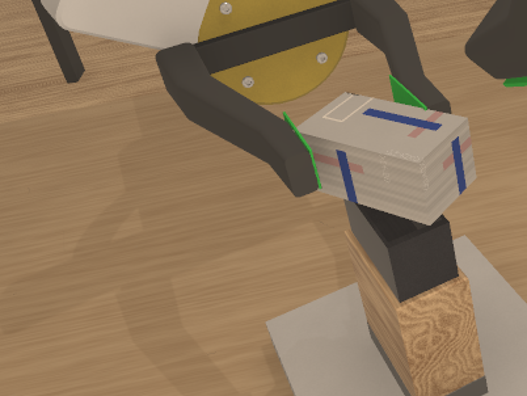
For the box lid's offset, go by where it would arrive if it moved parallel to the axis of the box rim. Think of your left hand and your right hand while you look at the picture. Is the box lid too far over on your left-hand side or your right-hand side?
It's too far over on the right-hand side.
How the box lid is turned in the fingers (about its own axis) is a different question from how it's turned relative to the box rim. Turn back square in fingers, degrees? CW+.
+30°
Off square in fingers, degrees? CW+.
-30°
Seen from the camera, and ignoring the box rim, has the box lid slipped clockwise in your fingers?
No
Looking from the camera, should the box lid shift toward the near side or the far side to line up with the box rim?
Far side
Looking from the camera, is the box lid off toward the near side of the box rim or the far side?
Near side
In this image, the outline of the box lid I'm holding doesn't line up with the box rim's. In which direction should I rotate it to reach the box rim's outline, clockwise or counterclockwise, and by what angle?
Clockwise, 30°.
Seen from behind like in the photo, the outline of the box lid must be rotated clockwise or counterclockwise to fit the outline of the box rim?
clockwise
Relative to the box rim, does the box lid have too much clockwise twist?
No.
